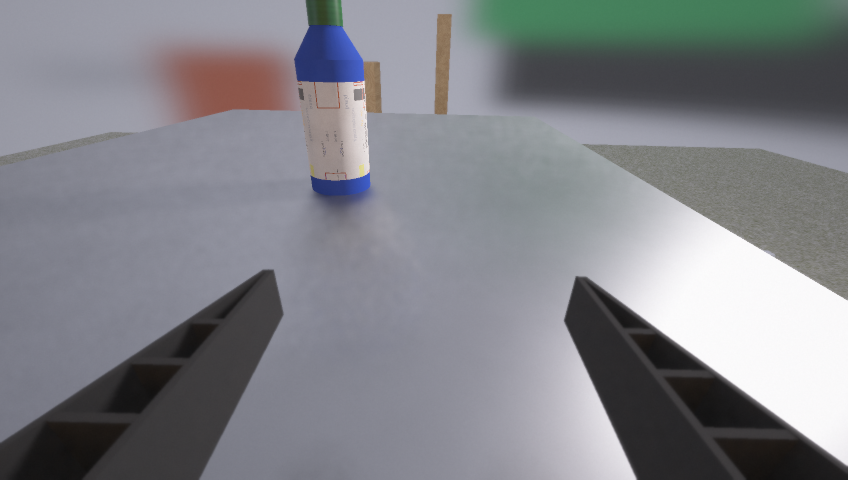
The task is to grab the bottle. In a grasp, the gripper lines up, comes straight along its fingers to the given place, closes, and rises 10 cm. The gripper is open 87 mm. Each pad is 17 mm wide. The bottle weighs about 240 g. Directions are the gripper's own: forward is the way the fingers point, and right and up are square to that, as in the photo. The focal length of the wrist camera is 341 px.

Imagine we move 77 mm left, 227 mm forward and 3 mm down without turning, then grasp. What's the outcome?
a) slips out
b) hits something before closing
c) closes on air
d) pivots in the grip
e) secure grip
a

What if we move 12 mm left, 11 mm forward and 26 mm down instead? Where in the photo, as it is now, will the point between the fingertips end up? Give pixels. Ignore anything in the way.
[389, 334]

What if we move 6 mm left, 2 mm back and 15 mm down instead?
[403, 339]

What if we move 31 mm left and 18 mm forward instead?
[336, 261]

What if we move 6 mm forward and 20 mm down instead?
[423, 332]

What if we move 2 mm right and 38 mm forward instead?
[429, 237]

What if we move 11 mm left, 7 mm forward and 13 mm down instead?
[389, 313]

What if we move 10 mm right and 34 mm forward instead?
[450, 242]

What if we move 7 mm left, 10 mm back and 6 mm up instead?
[397, 297]
